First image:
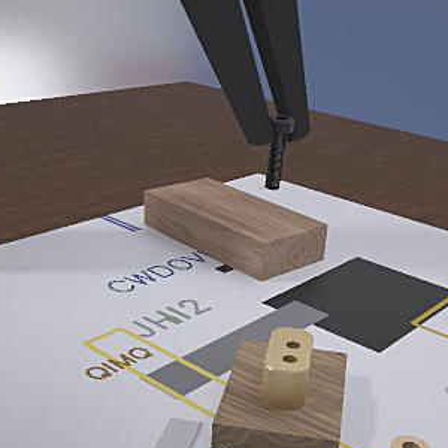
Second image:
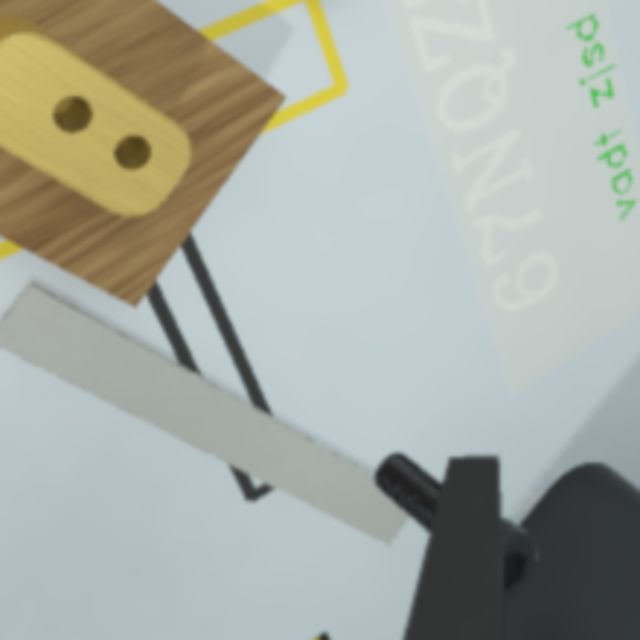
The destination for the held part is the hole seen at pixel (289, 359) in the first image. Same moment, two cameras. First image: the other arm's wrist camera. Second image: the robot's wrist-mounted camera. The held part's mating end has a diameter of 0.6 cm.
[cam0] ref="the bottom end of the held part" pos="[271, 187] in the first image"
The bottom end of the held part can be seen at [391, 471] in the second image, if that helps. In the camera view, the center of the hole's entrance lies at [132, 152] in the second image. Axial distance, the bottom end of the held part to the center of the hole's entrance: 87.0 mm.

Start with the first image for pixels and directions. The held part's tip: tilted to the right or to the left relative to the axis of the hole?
left
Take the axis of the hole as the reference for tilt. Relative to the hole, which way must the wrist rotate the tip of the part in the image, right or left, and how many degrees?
Right, 4 degrees
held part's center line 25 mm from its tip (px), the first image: [281, 122]
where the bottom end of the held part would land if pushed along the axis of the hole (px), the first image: [257, 381]
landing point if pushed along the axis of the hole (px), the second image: [191, 259]
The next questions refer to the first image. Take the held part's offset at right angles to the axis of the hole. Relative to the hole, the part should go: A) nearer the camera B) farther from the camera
B
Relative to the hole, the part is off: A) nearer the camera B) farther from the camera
A
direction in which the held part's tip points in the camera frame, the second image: [-0.60, -0.24, 0.76]
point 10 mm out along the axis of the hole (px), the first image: [291, 340]
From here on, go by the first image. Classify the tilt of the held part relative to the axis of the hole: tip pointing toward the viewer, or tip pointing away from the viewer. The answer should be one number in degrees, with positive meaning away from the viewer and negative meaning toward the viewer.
+3
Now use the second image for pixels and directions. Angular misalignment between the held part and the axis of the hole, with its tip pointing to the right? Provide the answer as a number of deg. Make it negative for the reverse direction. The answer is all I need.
-5
